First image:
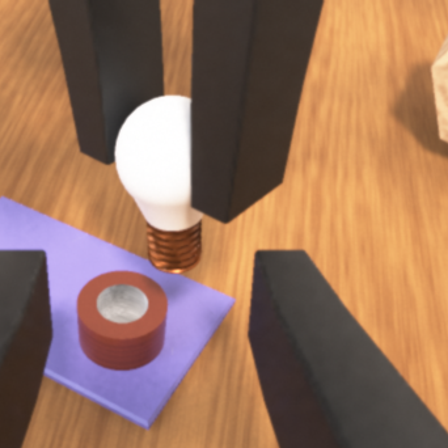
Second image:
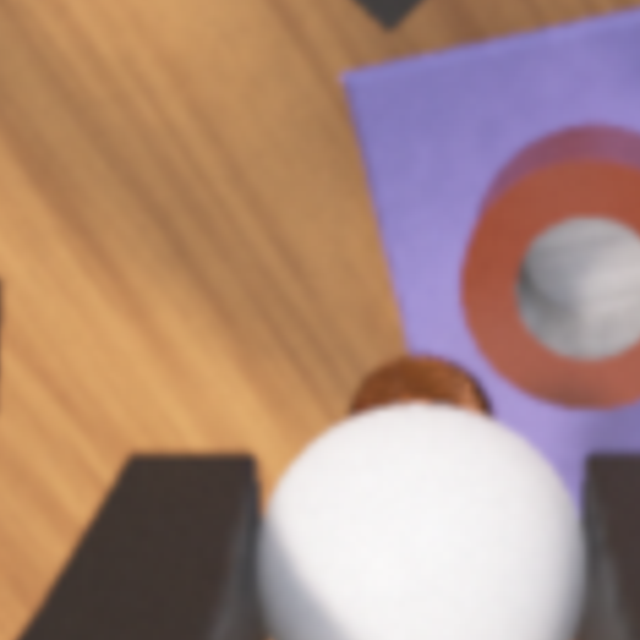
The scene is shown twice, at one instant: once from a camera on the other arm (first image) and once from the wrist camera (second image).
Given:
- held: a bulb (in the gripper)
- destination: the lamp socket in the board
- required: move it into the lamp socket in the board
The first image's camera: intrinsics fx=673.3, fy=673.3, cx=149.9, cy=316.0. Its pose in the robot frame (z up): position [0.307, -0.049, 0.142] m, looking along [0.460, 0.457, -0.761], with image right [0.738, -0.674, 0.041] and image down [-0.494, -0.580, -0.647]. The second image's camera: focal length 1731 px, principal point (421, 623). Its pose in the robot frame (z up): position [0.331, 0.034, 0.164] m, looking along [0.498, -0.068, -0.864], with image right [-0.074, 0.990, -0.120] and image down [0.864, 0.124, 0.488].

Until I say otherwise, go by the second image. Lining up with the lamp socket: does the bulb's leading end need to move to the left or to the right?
right
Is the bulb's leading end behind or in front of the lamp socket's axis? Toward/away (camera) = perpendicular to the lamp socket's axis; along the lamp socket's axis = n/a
behind
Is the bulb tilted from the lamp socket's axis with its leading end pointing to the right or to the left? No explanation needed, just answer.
left
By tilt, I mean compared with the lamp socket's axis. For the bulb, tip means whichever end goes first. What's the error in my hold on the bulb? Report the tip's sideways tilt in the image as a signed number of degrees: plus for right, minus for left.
-7°
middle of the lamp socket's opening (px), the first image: (122, 303)
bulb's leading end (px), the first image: (174, 257)
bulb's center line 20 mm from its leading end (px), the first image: (172, 180)
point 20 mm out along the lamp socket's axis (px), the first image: (123, 244)
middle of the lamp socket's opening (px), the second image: (588, 290)
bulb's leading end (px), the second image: (421, 421)
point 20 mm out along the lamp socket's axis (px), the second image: (578, 372)
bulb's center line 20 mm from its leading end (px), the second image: (421, 534)
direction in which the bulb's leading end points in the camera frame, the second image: [0.00, -0.49, 0.87]
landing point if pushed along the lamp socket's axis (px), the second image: (450, 326)
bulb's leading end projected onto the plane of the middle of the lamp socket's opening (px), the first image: (168, 321)
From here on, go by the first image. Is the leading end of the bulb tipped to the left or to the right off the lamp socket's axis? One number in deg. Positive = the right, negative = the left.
5
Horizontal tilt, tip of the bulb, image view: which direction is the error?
Right
